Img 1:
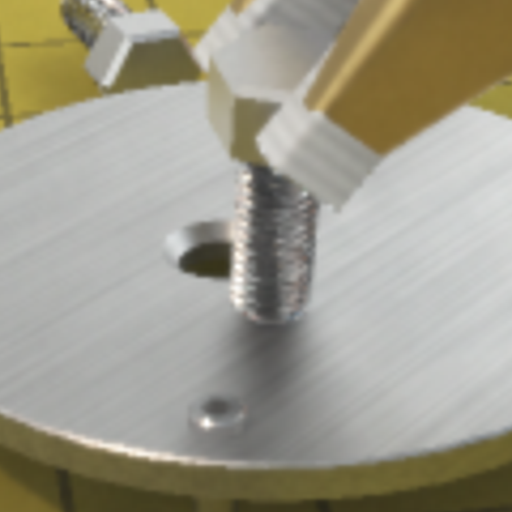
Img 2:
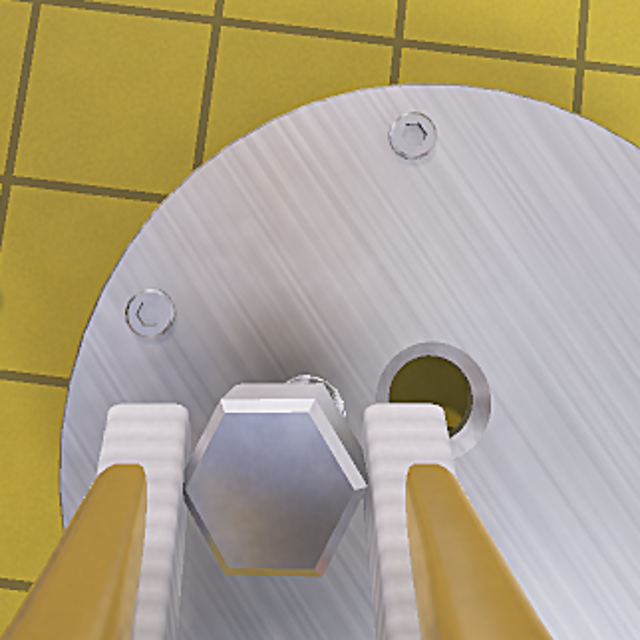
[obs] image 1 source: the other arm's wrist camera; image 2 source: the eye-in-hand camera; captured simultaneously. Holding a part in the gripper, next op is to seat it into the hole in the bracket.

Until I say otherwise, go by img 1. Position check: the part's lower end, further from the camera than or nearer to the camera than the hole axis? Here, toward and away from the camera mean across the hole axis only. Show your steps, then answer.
Img 1: leading end at (270, 299), hole at (222, 248)
Img 2: leading end at (308, 413), hole at (433, 401)
Let g be the gap along the axis, d the offset away from img 1's camera, and s the offset to the right in img 1
s ≈ 6.0 mm
In img 1 it looks -6.0 mm out along the axis: 0.88 g + 0.48 d - 0.01 s = -6.0
In img 2 it looks -10.1 mm out along the axis: 0.24 g + 0.85 d + 0.47 s = -10.1
Solving: g = 1.8 mm, d = -15.7 mm
Final answer: Nearer
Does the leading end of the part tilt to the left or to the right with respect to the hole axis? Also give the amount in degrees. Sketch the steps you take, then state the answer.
Leading end at (270, 299)
30 mm back along its center line: (286, 87)
If it were straight, that would be at (273, 70)
The difference has a component of 12.6 px to the right
At about 8.81 px/mm, that's 12.6 / 8.81 = 1.4 mm
Its tail end leans asin(1.4 / 30) = 3° that way, so its leading end points to the left
Final answer: 3° left
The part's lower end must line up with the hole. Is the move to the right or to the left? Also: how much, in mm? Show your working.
Leading end at (270, 299), hole at (222, 248)
Gap along the axis ≈ 1.8 mm
Pushed straight in, it lands at (270, 311)
Its miss has a component of 48.3 px to the right
Scale that way ≈ 8.09 px/mm
Offset = 48.3 / 8.09 = 6.0 mm
Final answer: 6.0 mm left
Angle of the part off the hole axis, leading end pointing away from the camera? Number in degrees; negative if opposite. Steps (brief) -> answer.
Leading end at (270, 299)
30 mm back along its center line: (286, 87)
If it were straight, that would be at (273, 70)
The difference has a component of 14.6 px nearer to the camera
At about 3.62 px/mm, that's 14.6 / 3.62 = 4.0 mm
Its tail end leans asin(4.0 / 30) = 8° that way, so its leading end points further from the camera
Final answer: 8
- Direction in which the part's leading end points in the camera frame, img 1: [-0.08, 0.86, 0.51]
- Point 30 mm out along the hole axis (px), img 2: (488, 458)
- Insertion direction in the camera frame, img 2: [0.00, 0.14, 0.99]
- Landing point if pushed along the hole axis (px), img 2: (307, 410)
